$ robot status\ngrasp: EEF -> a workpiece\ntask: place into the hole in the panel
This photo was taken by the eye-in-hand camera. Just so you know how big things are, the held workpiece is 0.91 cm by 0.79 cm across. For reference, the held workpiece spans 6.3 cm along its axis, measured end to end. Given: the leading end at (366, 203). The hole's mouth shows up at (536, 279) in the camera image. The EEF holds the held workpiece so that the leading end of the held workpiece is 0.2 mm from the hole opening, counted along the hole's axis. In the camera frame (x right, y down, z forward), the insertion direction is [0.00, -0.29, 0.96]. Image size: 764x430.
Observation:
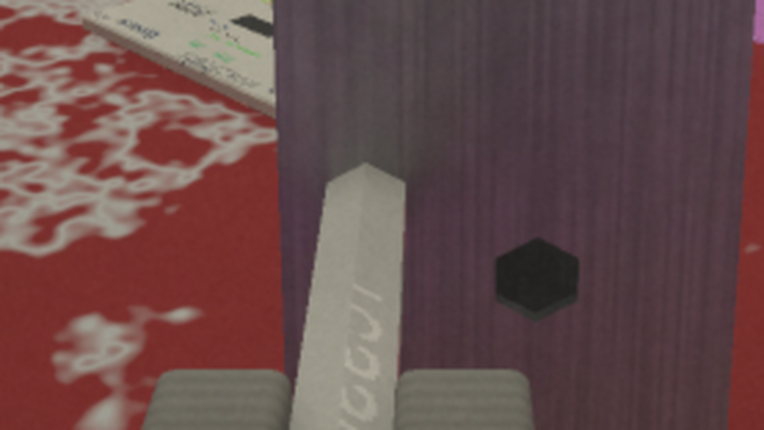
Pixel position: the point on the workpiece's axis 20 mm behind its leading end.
(355, 313)

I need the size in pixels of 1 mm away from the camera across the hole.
8.6

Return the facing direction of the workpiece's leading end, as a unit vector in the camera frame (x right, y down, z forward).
[0.00, -0.29, 0.96]

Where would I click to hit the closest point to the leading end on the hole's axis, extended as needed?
(536, 280)

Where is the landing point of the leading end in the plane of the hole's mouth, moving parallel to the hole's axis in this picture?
(366, 202)

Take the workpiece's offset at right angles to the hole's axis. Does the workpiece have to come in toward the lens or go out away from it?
out

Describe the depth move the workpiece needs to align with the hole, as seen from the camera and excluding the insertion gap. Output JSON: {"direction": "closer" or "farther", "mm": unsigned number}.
{"direction": "farther", "mm": 9.2}

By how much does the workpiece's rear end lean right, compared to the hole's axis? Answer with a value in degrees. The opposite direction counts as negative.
0
